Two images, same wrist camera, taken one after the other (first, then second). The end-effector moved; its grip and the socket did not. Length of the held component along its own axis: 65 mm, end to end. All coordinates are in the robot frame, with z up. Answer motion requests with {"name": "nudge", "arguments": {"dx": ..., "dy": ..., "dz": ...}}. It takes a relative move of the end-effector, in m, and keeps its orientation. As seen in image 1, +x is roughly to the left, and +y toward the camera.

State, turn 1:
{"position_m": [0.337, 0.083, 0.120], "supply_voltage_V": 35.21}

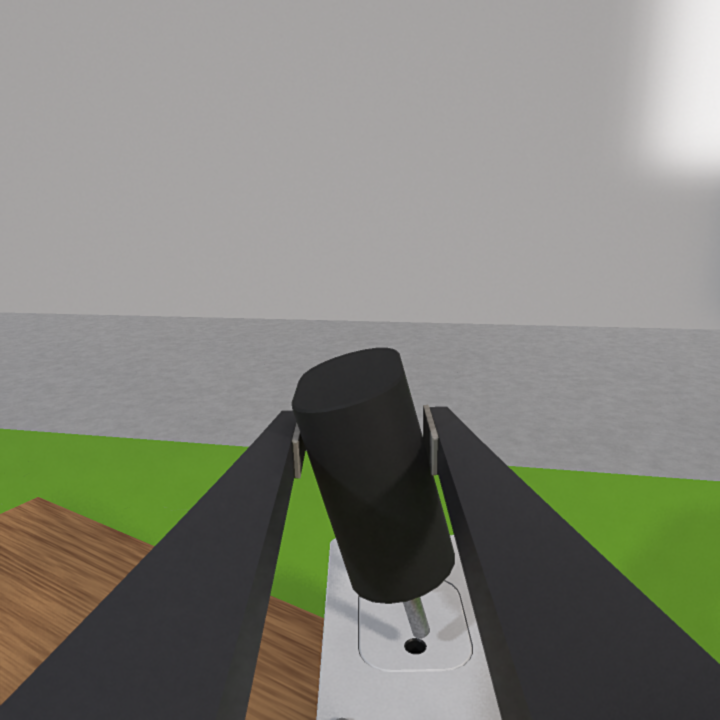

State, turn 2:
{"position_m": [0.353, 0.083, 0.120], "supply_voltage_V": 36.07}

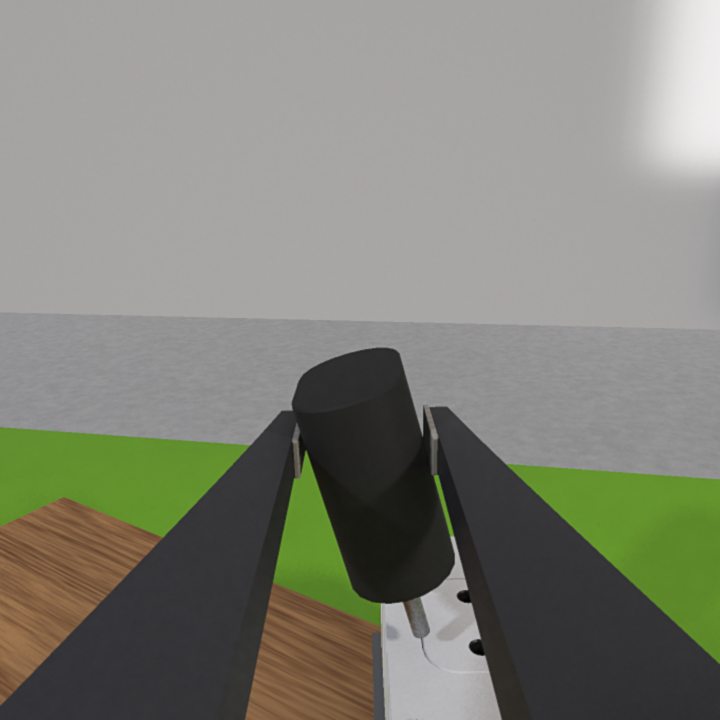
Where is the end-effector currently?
[0.353, 0.083, 0.120]
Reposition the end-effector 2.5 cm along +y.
{"name": "nudge", "arguments": {"dx": 0.000, "dy": 0.025, "dz": 0.000}}
